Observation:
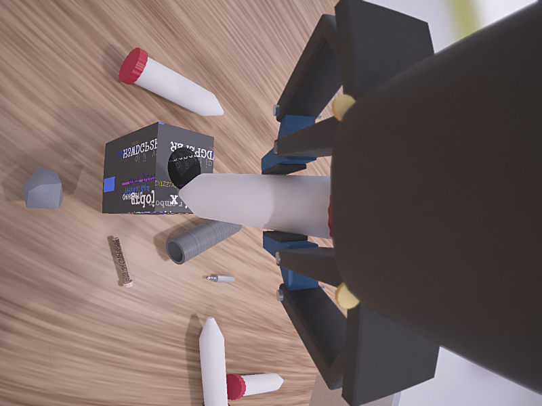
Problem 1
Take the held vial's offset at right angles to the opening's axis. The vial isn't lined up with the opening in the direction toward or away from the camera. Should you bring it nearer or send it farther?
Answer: Farther
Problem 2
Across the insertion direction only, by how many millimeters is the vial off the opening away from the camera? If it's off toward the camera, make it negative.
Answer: -10 mm
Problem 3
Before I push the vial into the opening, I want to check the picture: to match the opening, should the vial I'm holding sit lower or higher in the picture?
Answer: higher
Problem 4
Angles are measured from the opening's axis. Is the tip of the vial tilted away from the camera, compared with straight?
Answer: Yes
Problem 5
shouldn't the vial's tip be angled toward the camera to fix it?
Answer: yes
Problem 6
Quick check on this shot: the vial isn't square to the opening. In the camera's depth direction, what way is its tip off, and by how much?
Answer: Away from the camera, 6.3°
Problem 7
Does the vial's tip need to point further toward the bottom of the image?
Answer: Yes
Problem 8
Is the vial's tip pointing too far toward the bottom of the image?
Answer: No
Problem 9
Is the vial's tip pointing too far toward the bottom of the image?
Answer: No
